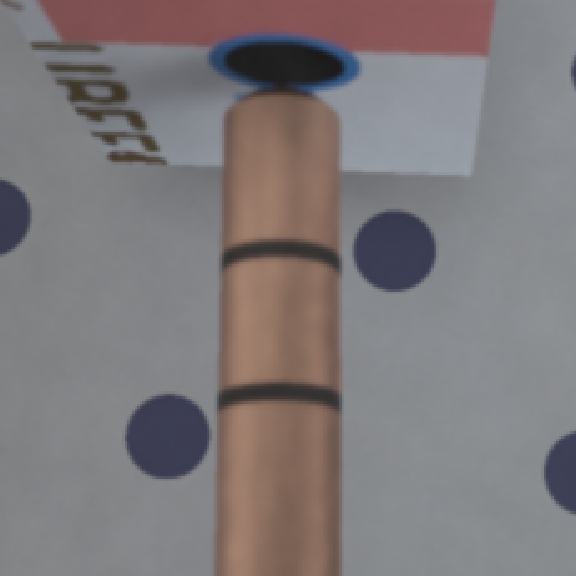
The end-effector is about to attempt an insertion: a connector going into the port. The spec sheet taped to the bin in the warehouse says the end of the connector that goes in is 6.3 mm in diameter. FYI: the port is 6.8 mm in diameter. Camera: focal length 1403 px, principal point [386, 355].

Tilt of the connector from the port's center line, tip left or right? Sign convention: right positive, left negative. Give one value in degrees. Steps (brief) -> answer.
Tip at [282, 104]
20 mm back along its center line: [279, 463]
If it were straight, that would be at [260, 468]
The difference has a component of 18.2 px right
At about 19.41 px/mm, that's 18.2 / 19.41 = 0.9 mm
Its back end leans asin(0.9 / 20) = 3° that way, so its tip points left
So: -3
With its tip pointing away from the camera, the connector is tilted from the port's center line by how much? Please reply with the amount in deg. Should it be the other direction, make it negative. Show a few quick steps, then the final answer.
If it were straight, the connector would be seen about 70° from end-on
It's seen about 64° from end-on
Its back end leans 70 - 64 = 6° towards the camera, so its tip points away from the camera
So: 6
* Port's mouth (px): [284, 63]
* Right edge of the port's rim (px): [345, 68]
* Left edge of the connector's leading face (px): [241, 103]
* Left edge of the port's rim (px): [223, 59]
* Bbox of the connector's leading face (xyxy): [241, 86, 322, 121]
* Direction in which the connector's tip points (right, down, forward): [-0.01, -0.96, 0.27]
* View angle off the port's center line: 69 degrees
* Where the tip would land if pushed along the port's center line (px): [284, 63]
